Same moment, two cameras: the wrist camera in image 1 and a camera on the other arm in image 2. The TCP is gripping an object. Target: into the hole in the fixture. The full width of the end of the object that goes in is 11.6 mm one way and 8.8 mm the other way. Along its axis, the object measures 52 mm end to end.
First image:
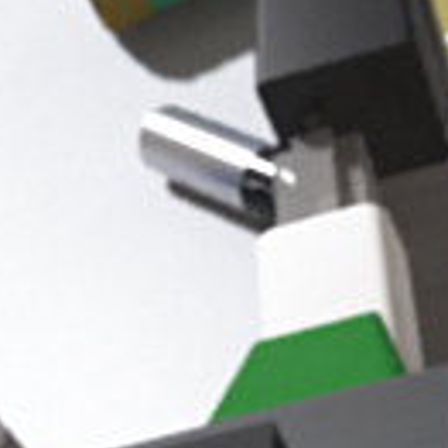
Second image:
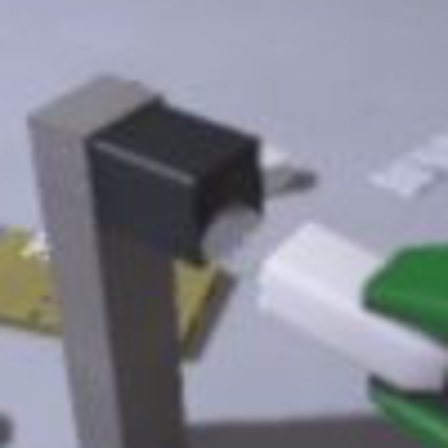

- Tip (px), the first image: (322, 159)
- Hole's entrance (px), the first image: (356, 125)
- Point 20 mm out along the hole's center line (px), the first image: (366, 230)
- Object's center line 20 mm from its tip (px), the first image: (336, 279)
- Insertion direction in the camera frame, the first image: [-0.08, -0.76, 0.65]
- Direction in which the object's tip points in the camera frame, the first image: [-0.11, -0.82, 0.57]
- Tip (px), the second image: (223, 230)
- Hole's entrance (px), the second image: (231, 204)
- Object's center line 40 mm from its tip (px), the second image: (401, 326)
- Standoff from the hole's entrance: 2.2 mm
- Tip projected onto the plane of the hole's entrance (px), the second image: (214, 226)
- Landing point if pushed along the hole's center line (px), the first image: (322, 148)

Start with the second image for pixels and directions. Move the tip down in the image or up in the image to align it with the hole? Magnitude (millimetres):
Up, 5.3 mm

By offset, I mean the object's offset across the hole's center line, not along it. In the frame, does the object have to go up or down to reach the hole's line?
It has to go up in the frame.

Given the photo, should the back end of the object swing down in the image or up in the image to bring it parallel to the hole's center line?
Up

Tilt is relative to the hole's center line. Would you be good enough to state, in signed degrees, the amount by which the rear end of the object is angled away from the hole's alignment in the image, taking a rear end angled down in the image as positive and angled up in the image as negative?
+4°

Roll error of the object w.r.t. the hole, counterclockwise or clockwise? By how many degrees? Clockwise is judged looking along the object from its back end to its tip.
Counterclockwise, 1°

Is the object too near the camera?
Yes

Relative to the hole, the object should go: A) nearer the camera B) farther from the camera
B

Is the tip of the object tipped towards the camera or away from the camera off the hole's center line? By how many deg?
Towards, 4°

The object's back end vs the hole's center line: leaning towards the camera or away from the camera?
Away

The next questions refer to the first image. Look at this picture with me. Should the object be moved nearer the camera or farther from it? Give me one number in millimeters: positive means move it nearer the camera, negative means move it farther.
+3.5 mm
